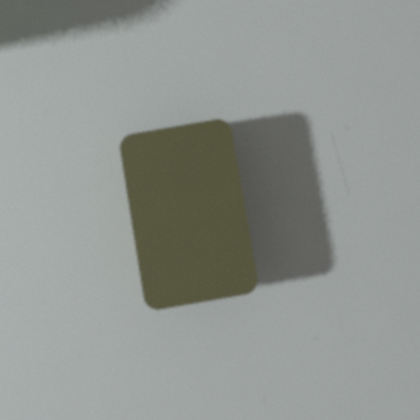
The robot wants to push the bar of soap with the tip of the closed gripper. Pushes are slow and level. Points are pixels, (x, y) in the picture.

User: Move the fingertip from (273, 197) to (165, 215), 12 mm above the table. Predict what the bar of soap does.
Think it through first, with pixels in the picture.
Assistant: In the picture, it goes mostly left.
The center of mass is at (189, 211).
The push's line passes through the center of mass.
Pushing left, through the center of mass, slides it with almost no turn.
Answer: It slides along with almost no turn.
